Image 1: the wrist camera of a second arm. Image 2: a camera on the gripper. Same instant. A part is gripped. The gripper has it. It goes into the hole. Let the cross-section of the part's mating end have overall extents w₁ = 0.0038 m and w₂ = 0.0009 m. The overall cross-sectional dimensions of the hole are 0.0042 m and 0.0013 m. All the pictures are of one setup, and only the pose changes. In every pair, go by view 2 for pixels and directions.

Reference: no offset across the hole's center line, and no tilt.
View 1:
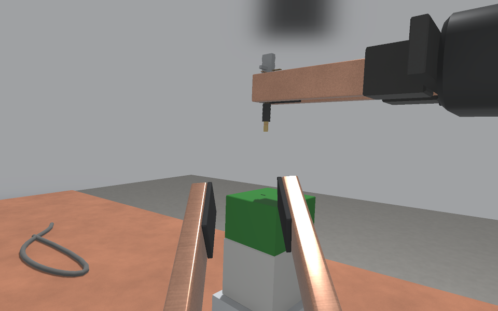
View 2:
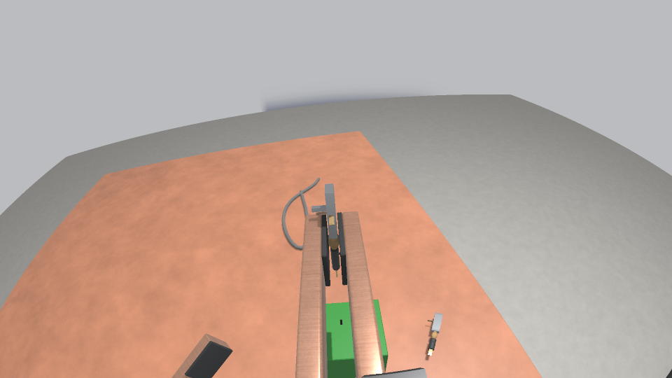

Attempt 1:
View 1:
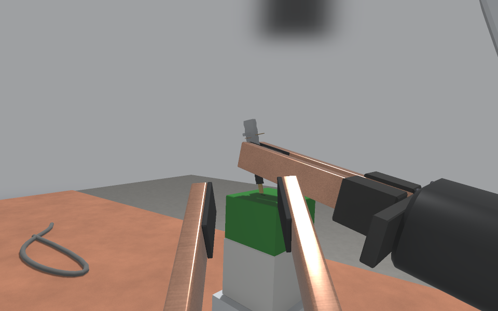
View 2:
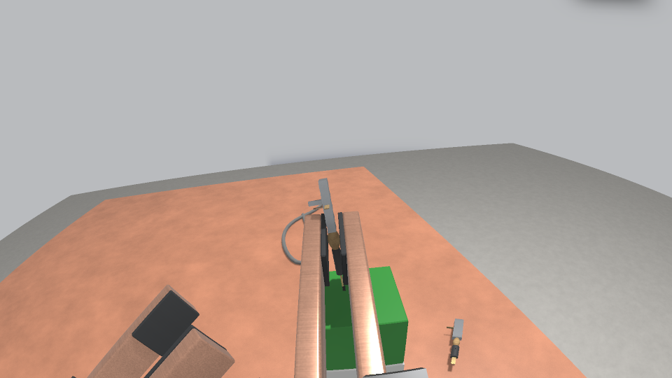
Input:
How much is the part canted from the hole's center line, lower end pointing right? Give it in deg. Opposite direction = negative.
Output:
6
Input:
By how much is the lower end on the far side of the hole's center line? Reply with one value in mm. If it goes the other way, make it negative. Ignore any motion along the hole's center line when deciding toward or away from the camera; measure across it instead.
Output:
1.4
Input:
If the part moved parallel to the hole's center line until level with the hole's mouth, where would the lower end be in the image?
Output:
(343, 286)

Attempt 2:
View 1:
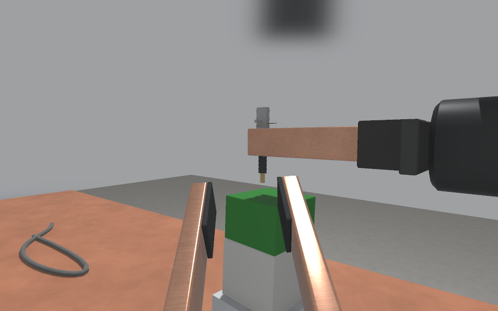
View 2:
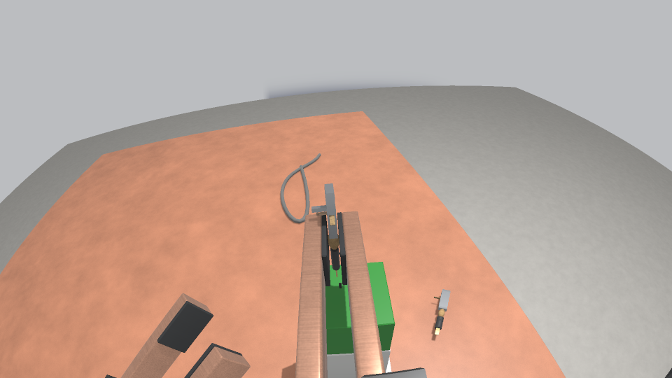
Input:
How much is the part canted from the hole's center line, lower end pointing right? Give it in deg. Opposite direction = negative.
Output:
1
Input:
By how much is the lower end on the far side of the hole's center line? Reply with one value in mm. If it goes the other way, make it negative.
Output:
0.1
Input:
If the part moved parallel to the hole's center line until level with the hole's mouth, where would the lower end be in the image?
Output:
(337, 285)

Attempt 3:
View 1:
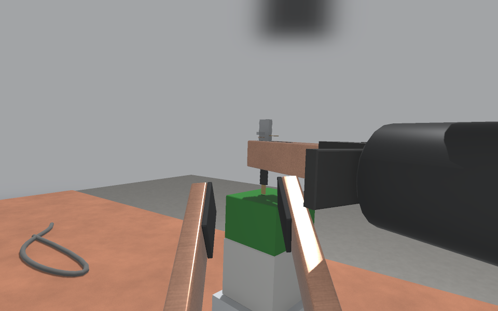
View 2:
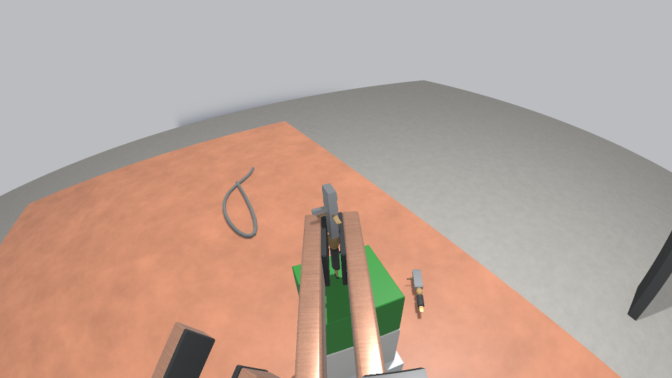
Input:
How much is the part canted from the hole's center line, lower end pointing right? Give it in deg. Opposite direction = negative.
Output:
0
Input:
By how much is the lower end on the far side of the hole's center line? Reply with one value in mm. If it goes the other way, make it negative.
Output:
-0.1
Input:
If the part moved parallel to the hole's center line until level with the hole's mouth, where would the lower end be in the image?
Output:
(336, 275)

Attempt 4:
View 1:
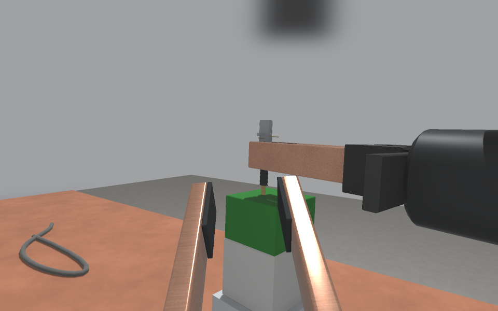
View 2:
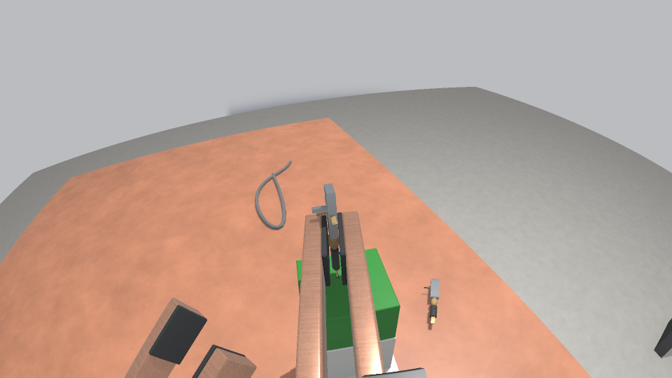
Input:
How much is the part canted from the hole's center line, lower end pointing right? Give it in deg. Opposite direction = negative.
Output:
0
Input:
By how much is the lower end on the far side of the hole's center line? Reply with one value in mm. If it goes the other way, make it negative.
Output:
0.0
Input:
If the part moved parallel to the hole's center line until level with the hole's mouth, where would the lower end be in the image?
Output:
(336, 275)

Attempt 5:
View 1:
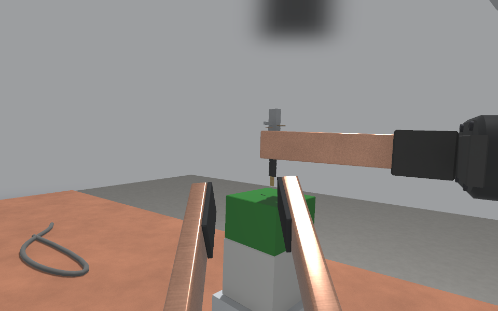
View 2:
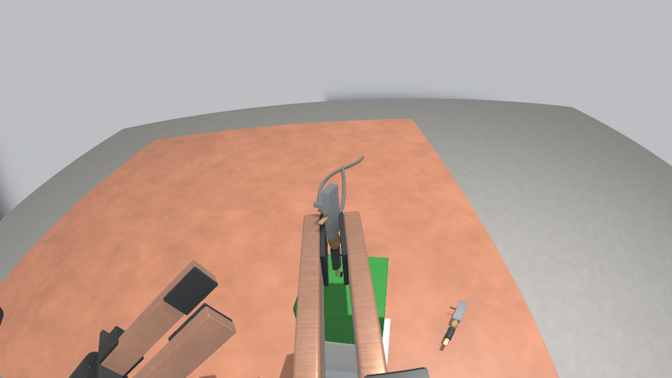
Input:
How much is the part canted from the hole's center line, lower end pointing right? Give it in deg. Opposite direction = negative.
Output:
0
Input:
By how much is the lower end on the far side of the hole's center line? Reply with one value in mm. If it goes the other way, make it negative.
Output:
-8.1
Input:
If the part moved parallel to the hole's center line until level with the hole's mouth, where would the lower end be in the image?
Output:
(338, 284)
